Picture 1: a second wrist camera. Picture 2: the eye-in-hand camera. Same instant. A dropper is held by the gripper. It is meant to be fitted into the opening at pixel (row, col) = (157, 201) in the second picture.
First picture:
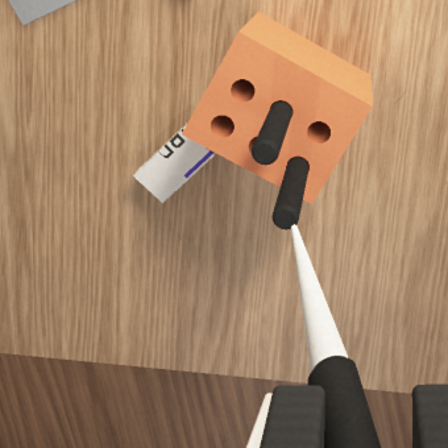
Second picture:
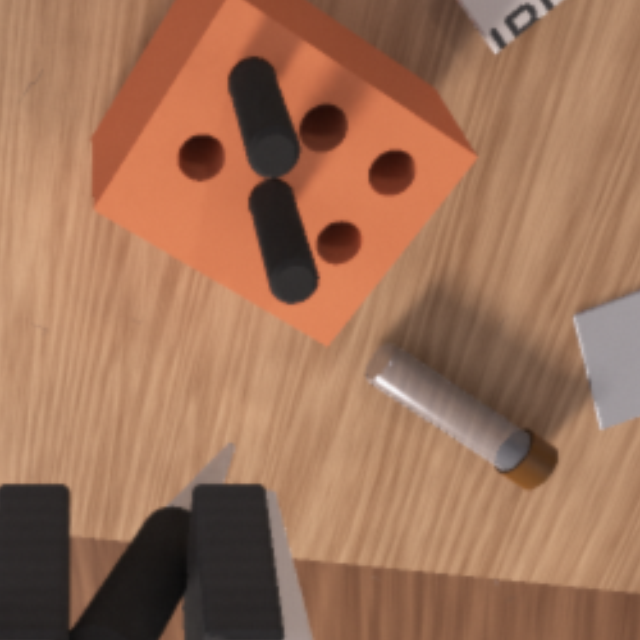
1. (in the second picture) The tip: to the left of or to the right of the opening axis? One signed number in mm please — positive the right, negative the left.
-3.5

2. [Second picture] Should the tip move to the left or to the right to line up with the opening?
Right

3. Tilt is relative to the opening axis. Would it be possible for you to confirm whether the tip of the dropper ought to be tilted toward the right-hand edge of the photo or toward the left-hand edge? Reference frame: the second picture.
It ought to be tilted toward the left-hand edge.

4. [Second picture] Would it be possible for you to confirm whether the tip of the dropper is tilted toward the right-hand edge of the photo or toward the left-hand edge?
It is tilted toward the right-hand edge.

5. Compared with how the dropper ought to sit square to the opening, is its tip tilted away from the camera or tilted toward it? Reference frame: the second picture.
Away from the camera

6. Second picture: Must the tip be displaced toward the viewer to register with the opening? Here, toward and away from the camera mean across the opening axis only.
Yes

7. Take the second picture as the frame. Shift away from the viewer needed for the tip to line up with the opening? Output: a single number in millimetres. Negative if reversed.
-11.2
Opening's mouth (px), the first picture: [319, 132]
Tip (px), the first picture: [293, 227]
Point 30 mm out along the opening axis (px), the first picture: [311, 170]
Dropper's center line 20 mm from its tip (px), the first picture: [313, 302]
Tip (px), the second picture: [230, 447]
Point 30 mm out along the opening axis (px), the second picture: [214, 224]
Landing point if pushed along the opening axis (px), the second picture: [192, 219]
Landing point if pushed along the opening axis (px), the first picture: [320, 102]

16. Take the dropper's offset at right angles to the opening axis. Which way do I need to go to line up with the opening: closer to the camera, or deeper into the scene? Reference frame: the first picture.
Deeper into the scene.

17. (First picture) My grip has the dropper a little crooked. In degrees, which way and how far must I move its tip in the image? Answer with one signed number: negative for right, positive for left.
-19°

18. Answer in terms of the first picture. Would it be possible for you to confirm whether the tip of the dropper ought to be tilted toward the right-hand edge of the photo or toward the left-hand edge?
It ought to be tilted toward the right-hand edge.
